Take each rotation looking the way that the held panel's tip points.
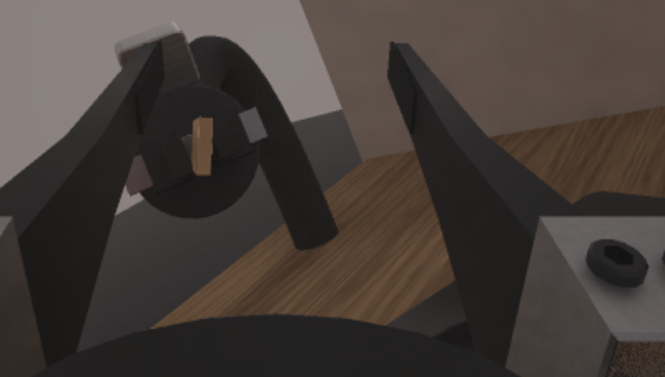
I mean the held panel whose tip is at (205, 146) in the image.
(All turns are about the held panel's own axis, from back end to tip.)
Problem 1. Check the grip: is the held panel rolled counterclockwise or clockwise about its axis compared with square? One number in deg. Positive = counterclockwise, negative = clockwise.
+25

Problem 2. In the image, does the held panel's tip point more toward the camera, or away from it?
toward
